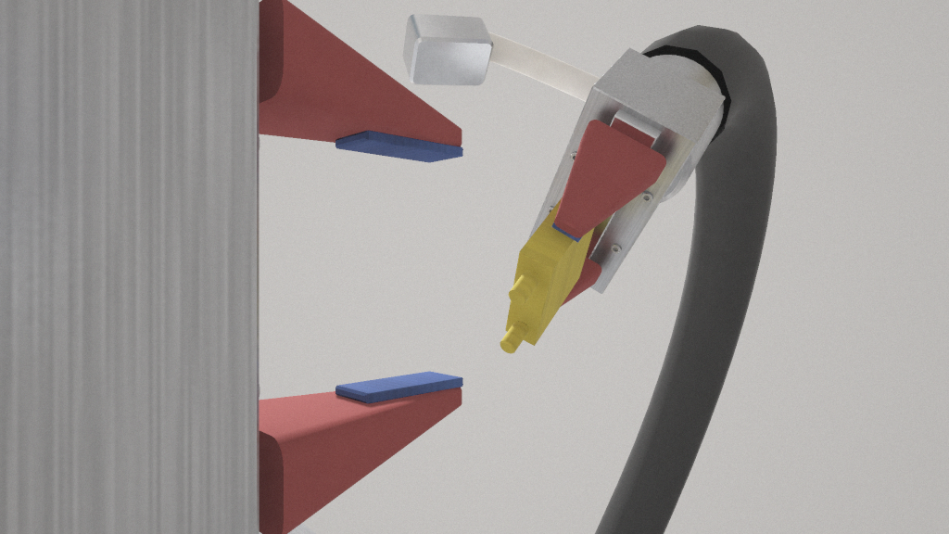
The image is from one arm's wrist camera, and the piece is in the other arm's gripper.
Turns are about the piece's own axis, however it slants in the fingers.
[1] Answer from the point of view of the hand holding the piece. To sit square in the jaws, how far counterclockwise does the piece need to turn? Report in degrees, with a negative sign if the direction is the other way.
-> 8
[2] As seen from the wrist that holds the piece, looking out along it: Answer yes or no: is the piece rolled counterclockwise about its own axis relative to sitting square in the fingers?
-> no
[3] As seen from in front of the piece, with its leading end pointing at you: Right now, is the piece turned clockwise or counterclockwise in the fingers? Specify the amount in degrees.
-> 8° counterclockwise
